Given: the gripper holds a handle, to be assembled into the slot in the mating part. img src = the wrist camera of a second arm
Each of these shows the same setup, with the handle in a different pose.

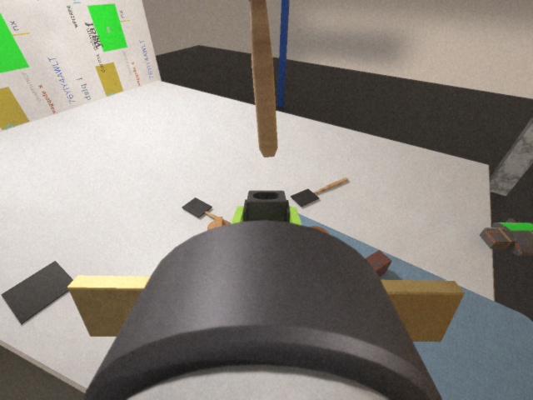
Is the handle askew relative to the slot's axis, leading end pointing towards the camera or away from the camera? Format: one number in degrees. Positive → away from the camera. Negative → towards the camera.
0.0

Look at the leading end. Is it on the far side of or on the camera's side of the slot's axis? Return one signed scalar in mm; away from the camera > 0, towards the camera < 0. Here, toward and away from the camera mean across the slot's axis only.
-4.1

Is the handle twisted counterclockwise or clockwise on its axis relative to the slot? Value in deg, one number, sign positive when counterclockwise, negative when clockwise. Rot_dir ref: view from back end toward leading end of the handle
-1.1
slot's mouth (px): (266, 195)
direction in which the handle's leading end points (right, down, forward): [0.07, 0.93, 0.35]

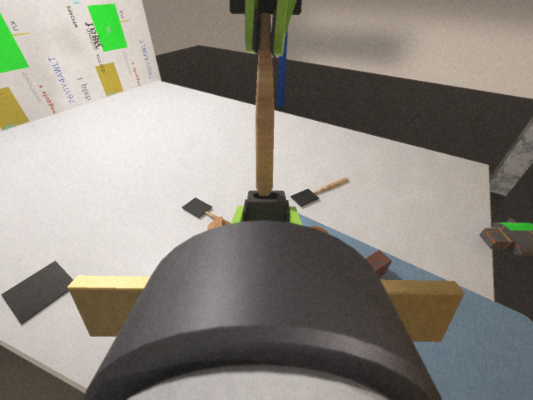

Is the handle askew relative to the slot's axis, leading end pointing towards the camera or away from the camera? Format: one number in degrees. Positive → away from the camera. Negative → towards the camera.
0.0

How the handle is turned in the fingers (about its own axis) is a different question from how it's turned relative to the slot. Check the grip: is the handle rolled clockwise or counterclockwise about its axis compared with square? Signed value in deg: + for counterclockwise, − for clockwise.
+5.8

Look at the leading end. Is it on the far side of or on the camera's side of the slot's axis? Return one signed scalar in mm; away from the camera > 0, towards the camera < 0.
+1.2

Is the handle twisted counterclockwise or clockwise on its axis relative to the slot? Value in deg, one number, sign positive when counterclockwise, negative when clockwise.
0.0
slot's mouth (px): (266, 195)
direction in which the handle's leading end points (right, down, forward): [-0.01, 0.94, 0.35]

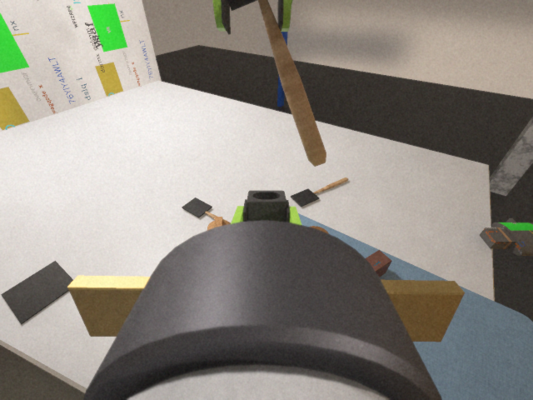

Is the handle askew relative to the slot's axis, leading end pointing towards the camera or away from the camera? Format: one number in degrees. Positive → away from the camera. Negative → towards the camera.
-14.7

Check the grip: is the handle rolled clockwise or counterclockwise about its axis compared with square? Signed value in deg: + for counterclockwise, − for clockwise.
-3.1

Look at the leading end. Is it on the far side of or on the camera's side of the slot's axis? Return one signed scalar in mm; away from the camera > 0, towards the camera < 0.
-4.5

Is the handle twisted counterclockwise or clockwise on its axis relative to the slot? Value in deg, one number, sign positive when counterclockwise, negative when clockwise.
0.0
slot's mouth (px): (266, 195)
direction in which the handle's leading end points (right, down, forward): [0.34, 0.94, 0.06]
